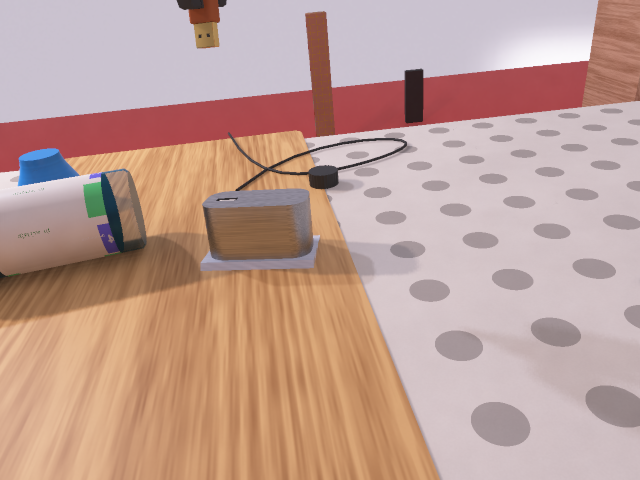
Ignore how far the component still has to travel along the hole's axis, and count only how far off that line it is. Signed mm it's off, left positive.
-2.1 mm
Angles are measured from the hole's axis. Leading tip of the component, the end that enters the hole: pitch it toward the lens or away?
Away
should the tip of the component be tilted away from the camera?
yes
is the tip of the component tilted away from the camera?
no
